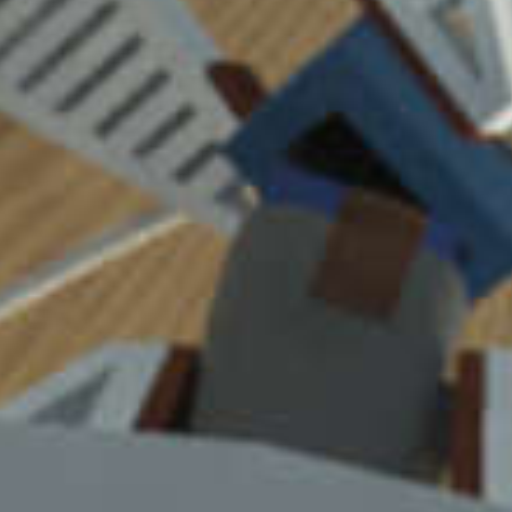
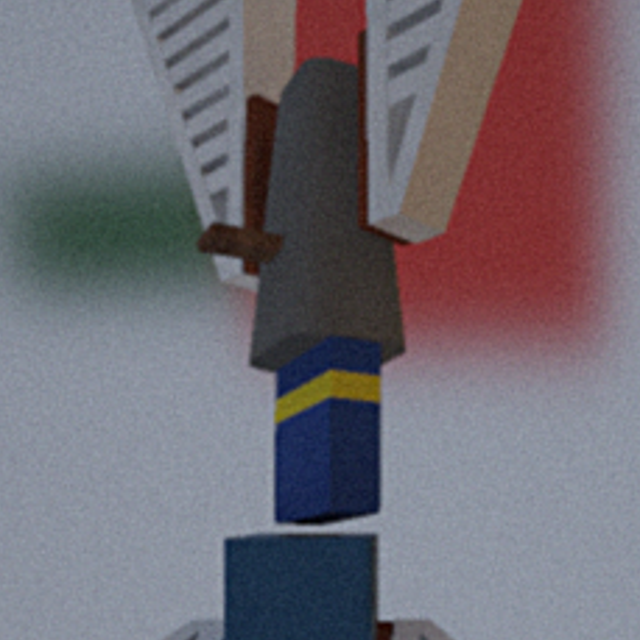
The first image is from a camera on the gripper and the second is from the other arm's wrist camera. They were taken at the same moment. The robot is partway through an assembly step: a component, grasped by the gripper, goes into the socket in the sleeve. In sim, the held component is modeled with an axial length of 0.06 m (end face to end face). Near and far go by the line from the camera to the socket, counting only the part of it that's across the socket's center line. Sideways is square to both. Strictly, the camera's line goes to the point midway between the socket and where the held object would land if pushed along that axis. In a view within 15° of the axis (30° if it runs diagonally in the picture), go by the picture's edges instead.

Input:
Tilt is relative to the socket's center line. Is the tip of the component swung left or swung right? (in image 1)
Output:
It's swung left.
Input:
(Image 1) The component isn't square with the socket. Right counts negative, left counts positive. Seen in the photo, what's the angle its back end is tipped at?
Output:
-6°
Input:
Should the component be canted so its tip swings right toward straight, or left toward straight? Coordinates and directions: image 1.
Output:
Right
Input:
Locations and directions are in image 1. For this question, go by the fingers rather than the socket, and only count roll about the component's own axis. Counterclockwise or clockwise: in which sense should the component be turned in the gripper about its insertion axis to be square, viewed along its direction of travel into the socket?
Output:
Counterclockwise
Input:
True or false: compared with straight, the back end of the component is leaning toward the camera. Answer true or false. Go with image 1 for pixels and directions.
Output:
false
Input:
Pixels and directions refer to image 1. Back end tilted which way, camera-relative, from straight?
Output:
Away from the camera.
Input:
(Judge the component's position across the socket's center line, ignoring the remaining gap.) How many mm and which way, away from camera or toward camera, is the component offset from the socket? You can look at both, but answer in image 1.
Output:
1.8 mm away from the camera.
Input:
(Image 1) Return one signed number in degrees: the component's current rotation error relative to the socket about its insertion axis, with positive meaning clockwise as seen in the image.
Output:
-28
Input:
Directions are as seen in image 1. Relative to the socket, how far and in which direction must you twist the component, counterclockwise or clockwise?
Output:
Twist it 28° clockwise.
